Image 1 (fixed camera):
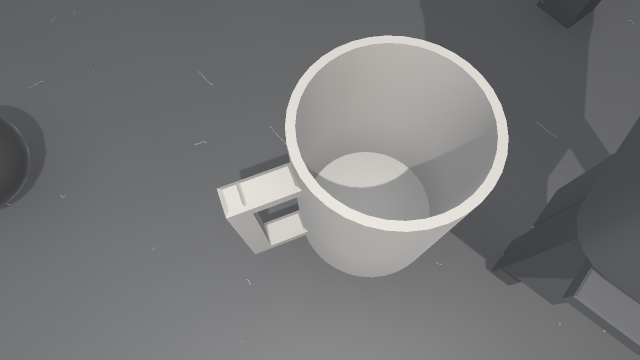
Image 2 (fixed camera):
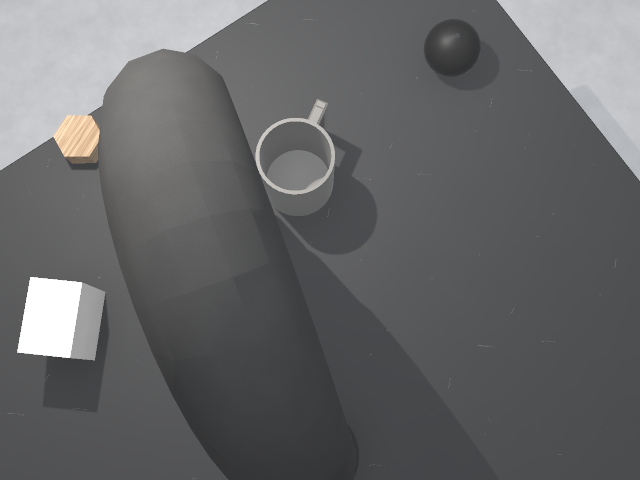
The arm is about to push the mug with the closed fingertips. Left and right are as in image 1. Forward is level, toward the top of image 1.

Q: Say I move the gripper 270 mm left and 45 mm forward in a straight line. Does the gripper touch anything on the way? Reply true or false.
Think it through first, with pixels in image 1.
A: Path of the gripper's tip: [510, 262] to [21, 184]
Height above the table: 7 mm to 7 mm
After 31 mm, a finger hits the mug at [449, 227].
Answer: true
